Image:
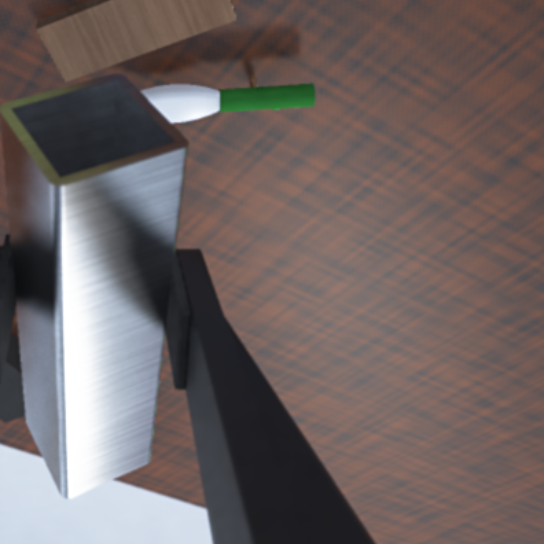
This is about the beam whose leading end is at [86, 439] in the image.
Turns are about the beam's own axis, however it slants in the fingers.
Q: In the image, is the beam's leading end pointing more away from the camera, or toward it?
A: Away
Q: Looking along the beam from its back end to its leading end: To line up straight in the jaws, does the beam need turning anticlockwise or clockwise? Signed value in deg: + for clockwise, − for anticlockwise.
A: 27
